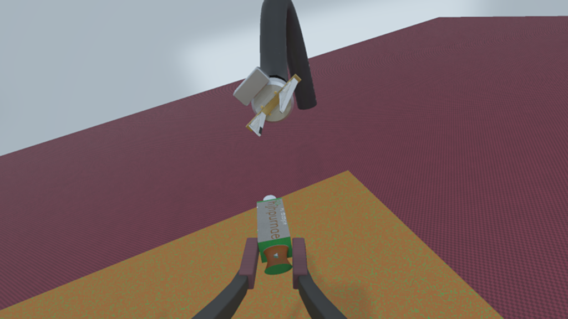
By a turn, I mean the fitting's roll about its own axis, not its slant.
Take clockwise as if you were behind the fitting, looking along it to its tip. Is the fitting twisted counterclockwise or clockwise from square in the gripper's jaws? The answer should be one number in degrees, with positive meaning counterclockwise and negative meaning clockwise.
7.6
